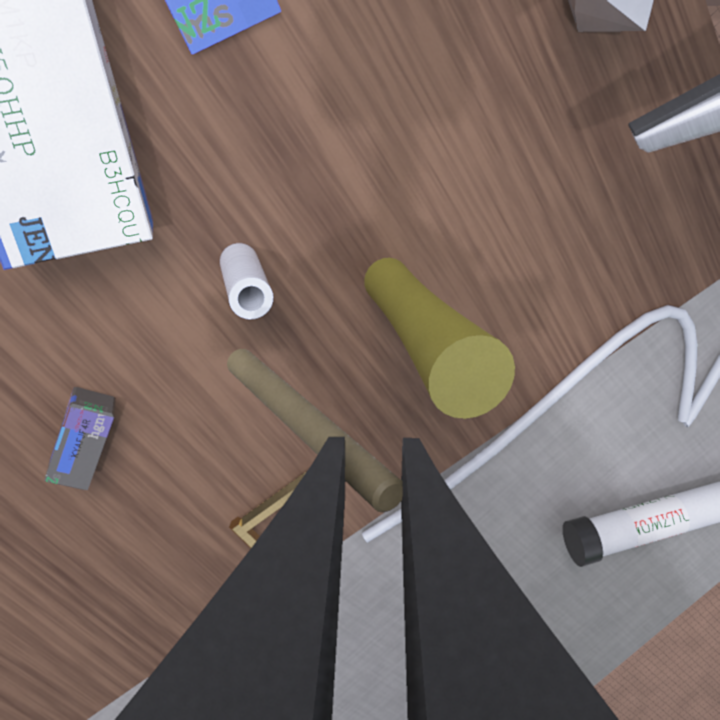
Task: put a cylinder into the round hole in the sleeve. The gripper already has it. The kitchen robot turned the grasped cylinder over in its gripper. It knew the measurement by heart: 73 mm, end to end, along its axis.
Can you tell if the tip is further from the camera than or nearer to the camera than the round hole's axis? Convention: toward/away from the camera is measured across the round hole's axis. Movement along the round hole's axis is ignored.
further
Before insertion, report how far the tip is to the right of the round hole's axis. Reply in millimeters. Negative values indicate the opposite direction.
-8.2
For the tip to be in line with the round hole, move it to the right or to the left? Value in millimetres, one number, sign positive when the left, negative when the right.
-8.2
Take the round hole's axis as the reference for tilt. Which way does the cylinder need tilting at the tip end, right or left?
Right
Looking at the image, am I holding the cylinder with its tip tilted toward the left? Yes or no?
Yes
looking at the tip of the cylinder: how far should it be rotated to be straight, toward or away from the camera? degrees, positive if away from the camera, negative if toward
+4°
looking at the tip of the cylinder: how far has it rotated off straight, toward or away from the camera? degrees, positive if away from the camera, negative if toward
-4°
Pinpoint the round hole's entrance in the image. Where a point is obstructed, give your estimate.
(251, 298)
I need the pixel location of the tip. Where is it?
(239, 360)
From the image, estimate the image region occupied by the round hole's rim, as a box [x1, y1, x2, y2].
[237, 285, 264, 311]
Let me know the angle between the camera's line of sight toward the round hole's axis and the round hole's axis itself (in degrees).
20
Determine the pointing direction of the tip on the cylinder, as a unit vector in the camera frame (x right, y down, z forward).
[-0.53, -0.36, 0.77]
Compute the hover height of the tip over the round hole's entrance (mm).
39.5
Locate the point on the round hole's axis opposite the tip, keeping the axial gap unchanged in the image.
(267, 347)
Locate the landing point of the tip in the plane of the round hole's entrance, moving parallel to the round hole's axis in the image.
(227, 309)
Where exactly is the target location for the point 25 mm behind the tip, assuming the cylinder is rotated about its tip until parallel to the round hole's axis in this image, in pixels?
(249, 403)
